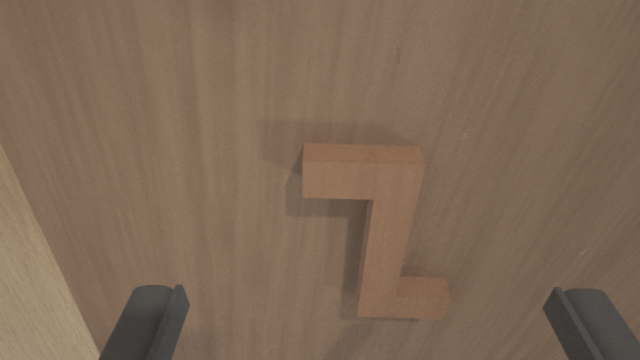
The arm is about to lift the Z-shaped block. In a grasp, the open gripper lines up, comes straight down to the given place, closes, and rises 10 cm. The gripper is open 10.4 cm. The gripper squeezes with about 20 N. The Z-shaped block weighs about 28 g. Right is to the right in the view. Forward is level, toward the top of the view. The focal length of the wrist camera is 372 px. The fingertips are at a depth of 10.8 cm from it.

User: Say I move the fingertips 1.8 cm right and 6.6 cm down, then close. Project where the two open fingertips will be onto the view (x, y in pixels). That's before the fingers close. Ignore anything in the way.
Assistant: (274, 165) and (517, 164)

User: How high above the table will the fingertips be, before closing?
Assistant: 0.6 cm

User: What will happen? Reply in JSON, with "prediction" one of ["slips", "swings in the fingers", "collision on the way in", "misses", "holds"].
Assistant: {"prediction": "holds"}
